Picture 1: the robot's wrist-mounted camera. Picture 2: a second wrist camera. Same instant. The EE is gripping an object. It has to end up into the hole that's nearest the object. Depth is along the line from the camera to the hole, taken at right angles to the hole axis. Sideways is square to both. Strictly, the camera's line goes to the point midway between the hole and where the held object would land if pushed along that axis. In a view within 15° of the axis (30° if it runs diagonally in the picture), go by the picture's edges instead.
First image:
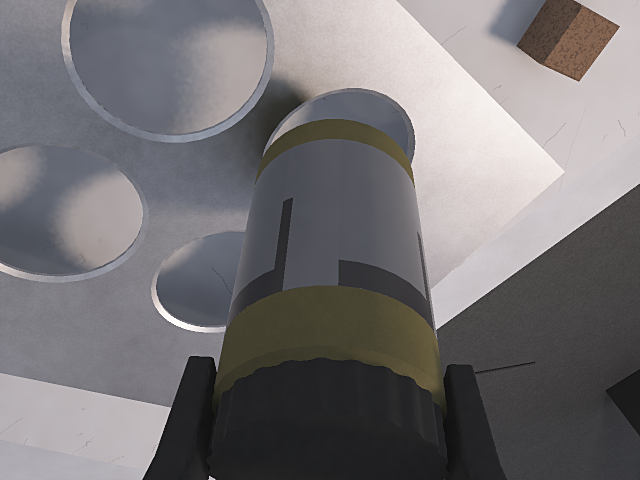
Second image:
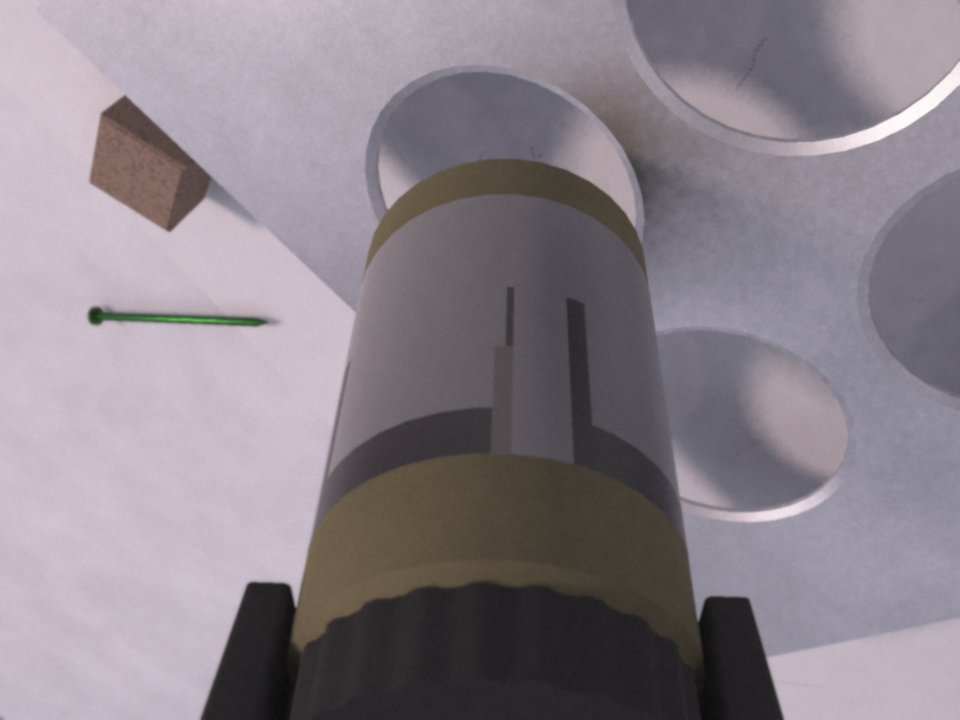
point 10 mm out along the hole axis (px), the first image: [348, 177]
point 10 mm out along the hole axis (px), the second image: [483, 230]
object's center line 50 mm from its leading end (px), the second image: [500, 461]
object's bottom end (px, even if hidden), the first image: [335, 183]
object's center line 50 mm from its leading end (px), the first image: [332, 289]
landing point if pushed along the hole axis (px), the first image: [321, 157]
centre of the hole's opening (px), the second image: [499, 204]
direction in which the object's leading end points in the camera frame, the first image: [0.03, -0.68, 0.73]
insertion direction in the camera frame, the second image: [0.34, -0.64, 0.68]
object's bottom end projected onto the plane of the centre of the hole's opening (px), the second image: [532, 227]
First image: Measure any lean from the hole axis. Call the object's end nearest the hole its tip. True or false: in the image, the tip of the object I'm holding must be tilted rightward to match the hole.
False
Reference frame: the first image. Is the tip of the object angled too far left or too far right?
Too far right
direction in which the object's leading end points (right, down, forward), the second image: [0.03, -0.68, 0.73]
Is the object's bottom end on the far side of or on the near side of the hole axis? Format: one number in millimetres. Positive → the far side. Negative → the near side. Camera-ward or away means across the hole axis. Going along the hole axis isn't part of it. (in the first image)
-6.6
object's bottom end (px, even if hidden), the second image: [505, 274]
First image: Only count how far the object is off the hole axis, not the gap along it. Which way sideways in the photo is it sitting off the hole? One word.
left
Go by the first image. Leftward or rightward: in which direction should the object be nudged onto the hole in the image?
Rightward
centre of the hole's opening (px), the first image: [340, 162]
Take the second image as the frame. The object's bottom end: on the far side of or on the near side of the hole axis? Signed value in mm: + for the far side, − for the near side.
0.6
